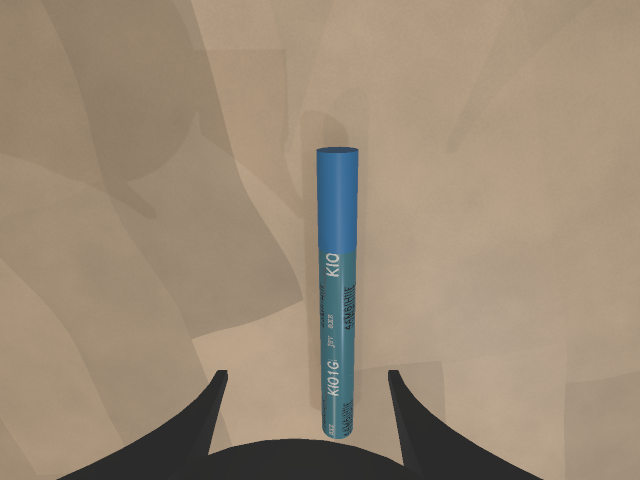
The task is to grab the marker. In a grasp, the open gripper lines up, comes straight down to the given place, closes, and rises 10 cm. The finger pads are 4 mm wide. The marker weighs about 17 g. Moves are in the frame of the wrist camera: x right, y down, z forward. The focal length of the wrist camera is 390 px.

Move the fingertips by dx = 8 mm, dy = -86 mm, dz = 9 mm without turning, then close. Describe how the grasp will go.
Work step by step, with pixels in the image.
Open fingertips: [256, 130] and [406, 129]
Their height above the table: 12 mm
Way in: clear.
Between the pads: nothing. They close 6 mm to the side of it.
Answer: The fingers miss it, and close on air.
